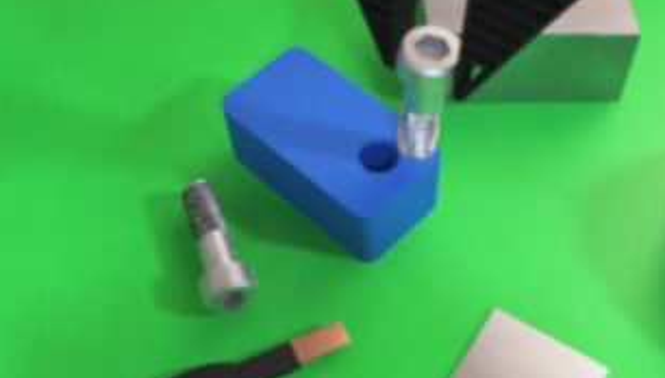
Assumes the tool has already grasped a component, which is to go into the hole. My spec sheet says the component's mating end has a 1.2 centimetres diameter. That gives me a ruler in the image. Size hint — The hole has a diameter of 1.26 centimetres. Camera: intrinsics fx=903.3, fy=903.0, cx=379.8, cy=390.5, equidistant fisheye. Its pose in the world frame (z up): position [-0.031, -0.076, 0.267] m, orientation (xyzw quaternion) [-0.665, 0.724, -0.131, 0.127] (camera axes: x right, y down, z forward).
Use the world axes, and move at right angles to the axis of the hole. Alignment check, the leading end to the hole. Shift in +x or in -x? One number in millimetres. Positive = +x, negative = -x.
3.3
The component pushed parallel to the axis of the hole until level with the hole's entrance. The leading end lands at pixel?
(415, 160)
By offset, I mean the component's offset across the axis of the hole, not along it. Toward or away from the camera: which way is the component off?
Toward the camera
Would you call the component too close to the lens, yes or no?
Yes
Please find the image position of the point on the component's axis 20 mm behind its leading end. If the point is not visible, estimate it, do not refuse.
(422, 106)
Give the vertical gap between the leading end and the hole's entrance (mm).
8.3
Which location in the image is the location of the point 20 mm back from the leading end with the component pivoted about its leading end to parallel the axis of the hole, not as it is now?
(417, 105)
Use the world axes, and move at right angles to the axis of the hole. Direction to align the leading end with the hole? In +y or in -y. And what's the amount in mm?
11.7 mm +y
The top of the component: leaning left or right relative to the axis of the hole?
right
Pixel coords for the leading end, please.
(415, 145)
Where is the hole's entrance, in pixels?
(378, 154)
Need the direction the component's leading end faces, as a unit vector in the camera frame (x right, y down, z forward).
[-0.07, 0.35, 0.94]
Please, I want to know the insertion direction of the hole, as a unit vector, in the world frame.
[0.00, 0.00, -1.00]
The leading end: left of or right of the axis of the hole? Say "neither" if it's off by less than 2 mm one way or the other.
right
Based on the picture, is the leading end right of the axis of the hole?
yes
